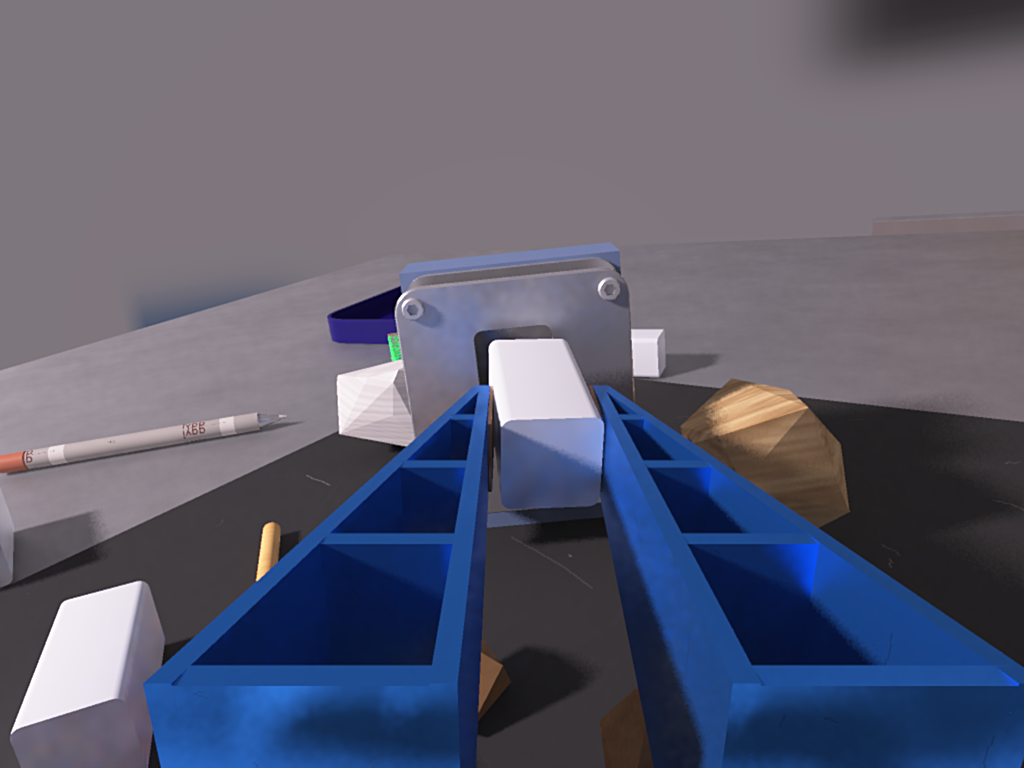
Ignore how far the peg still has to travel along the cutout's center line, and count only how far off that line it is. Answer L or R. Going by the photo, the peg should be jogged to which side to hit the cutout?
L
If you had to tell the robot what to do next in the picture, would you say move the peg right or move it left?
I'd say move it left.
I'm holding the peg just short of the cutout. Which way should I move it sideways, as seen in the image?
Left.
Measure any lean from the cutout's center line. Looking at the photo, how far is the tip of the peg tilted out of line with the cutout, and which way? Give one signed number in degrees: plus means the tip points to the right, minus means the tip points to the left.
-4°
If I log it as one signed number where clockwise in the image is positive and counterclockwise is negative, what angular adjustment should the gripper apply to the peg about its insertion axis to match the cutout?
-6°
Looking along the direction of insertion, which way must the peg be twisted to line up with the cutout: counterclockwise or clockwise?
counterclockwise
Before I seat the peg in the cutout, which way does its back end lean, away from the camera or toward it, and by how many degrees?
Away from the camera, by 5 degrees.
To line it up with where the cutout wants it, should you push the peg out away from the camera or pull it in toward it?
Pull in
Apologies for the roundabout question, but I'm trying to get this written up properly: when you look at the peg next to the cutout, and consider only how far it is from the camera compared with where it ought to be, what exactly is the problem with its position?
It's too far from the camera
